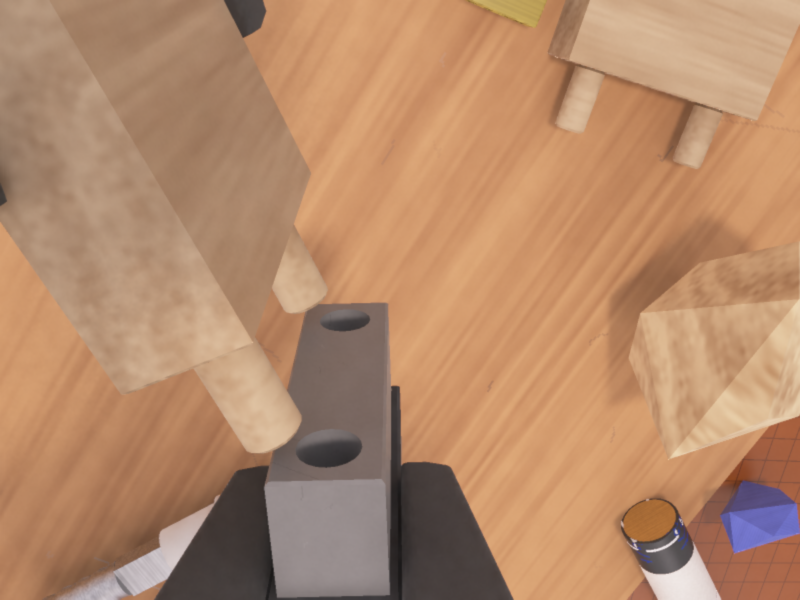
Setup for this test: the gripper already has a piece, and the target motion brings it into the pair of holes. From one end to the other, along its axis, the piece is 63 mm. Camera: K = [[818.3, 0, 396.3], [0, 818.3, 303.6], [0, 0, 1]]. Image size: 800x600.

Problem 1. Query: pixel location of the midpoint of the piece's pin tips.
(293, 359)
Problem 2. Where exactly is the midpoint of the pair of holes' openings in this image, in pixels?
(338, 374)
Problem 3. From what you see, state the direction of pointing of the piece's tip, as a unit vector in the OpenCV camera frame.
[0.41, 0.82, 0.41]
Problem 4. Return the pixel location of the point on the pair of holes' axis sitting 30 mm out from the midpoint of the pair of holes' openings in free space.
(323, 158)
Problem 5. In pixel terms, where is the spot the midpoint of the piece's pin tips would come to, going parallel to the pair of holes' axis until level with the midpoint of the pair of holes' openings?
(295, 377)
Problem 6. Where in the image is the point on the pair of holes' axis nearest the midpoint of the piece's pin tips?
(336, 356)
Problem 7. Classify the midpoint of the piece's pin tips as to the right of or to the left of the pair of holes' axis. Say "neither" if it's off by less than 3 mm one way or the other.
Left
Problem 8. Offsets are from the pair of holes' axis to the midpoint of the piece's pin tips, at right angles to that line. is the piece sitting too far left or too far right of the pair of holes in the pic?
too far left
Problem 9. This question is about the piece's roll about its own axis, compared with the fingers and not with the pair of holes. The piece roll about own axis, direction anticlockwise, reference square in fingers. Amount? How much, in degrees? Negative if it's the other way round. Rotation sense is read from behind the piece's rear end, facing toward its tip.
15
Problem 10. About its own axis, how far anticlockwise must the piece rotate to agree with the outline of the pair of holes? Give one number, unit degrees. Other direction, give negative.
1
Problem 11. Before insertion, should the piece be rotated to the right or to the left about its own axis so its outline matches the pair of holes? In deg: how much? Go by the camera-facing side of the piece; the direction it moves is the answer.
1° right
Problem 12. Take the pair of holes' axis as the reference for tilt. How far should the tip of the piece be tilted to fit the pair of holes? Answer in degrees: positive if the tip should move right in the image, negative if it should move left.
-22°
